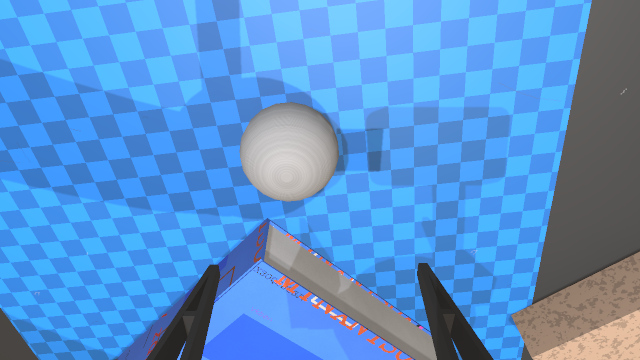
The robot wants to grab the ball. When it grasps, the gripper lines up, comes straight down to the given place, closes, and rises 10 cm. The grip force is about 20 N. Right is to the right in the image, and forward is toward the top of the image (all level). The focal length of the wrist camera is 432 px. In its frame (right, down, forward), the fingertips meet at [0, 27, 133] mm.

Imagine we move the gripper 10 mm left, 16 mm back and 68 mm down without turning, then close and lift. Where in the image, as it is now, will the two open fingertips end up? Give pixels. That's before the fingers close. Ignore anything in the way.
[229, 191] and [361, 190]

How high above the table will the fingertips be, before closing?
29 mm

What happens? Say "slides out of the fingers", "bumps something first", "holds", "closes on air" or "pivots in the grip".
slides out of the fingers
